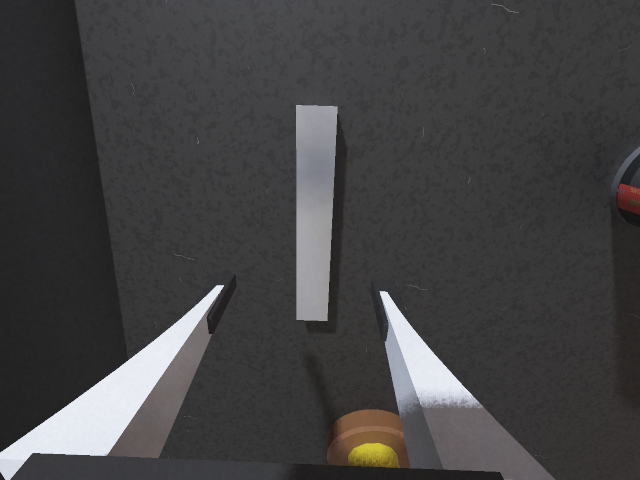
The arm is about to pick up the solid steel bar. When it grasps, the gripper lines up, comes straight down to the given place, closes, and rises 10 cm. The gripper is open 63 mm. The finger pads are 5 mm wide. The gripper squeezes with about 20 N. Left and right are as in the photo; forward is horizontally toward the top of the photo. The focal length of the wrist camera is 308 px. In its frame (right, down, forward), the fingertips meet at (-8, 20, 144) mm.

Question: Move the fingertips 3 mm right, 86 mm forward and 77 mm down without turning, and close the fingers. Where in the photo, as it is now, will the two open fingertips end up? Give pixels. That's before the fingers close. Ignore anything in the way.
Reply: (261, 83) and (368, 87)

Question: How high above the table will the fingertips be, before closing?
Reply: 11 mm

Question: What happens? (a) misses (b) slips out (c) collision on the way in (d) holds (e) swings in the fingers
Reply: a

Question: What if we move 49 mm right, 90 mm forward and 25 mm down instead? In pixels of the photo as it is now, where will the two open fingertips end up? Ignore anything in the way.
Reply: (345, 67) and (494, 73)

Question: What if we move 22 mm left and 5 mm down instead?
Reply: (193, 274) and (323, 279)
